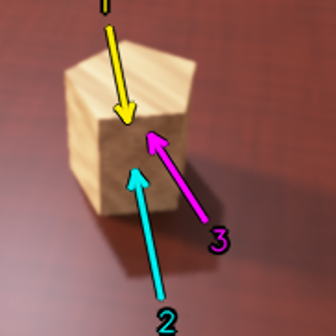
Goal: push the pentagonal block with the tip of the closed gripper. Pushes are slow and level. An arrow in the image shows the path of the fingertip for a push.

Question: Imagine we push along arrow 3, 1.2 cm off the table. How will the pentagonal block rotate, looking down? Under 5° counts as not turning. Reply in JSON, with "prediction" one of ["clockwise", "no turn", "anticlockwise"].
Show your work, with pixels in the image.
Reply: The push goes from (205, 220) to (150, 135).
In the image, it goes mostly up.
The center of mass is at (132, 130). Projected to the push's height, it's at (131, 145).
The push's line passes right of the center of mass.
Pushing up, right of the center of mass, turns it counterclockwise.
Answer: {"prediction": "anticlockwise"}
